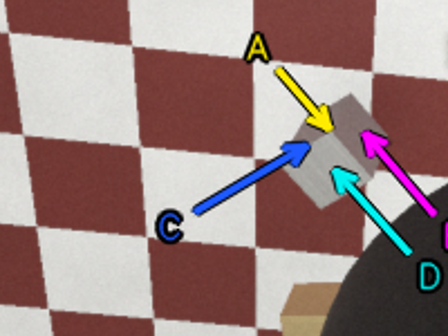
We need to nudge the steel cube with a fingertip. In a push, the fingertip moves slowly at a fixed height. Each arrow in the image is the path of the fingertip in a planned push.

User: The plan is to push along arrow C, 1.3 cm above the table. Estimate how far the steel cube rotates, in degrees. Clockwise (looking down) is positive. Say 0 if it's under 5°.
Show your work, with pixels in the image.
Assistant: The push goes from [196, 210] to [305, 146].
In the image, it goes mostly right.
The center of mass is at [336, 149]. Projected to the push's height, it's at [333, 155].
The push's line passes above the center of mass.
Pushing right, above the center of mass, turns it clockwise.
Answer: 36
